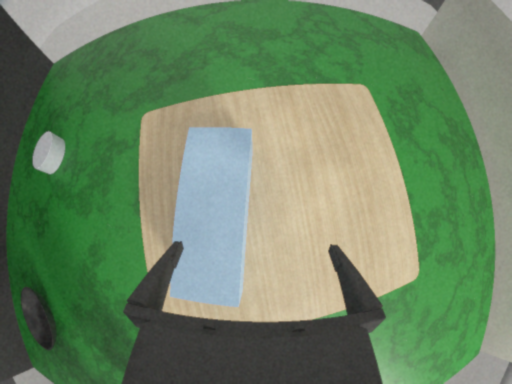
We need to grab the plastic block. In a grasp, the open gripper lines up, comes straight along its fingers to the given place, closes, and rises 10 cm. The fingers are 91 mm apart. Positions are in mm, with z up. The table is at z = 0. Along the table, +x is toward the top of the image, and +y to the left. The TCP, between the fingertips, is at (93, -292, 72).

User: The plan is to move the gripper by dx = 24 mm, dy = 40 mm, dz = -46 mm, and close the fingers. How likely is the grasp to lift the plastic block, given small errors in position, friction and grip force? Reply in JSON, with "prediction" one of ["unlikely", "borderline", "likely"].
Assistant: {"prediction": "likely"}

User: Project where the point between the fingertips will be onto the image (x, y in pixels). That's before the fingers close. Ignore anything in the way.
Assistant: (209, 215)

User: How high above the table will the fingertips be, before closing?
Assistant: 26 mm
